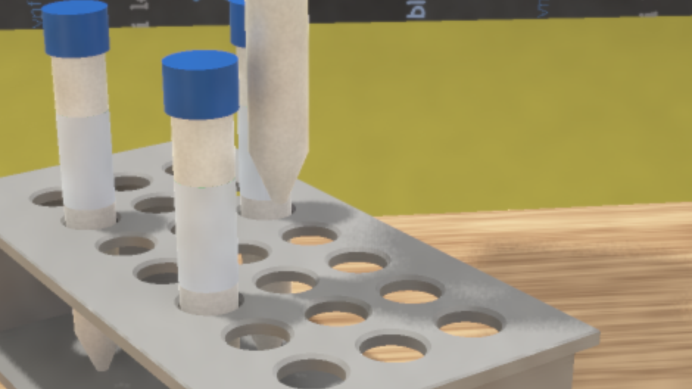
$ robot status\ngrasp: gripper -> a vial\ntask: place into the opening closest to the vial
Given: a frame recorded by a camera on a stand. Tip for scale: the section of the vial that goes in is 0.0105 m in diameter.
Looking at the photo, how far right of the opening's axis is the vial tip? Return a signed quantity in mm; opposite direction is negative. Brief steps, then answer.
Tip at (279, 201), opening at (285, 279)
Gap along the axis ≈ 15.9 mm
Pushed straight in, it lands at (280, 282)
Its miss has a component of 5.2 px left
Scale that way ≈ 5.46 px/mm
Offset = 5.2 / 5.46 = 1.0 mm
Answer: -1.0
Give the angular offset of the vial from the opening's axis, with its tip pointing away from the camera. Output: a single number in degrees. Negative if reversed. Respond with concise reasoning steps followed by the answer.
If it were straight, the vial would be seen about 69° from end-on
It's seen about 69° from end-on
Its back end leans 69 - 69 = 0°
Answer: 0
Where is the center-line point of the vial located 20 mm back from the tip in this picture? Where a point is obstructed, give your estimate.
(277, 91)
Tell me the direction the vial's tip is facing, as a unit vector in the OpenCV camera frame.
[0.03, 0.91, 0.42]
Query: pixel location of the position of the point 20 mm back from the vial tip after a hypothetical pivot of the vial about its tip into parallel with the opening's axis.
(277, 91)
